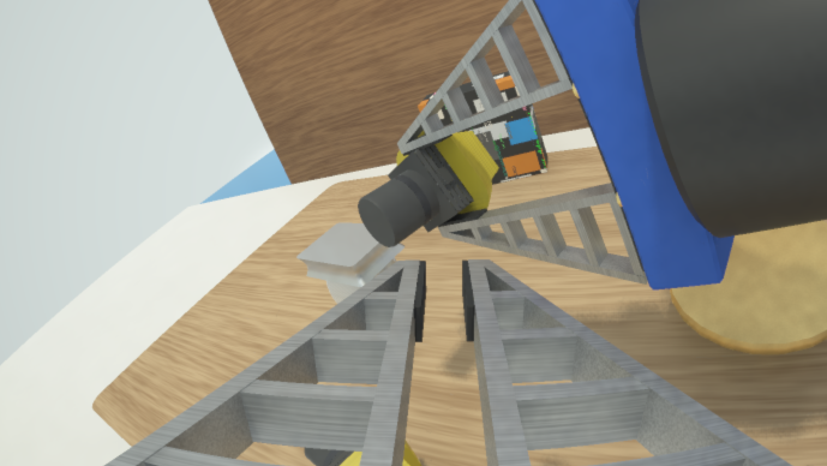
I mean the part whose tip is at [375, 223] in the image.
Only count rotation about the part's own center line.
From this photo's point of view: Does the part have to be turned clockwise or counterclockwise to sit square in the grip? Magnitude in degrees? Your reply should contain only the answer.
Clockwise, 14.5°

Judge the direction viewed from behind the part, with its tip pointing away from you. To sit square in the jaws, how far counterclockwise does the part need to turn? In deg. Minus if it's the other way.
+14.5

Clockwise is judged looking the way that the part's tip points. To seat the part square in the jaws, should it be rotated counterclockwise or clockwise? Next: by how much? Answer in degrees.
Counterclockwise, 14.5°

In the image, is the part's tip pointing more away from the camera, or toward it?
Toward

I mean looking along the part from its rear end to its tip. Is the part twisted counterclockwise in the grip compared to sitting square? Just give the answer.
No
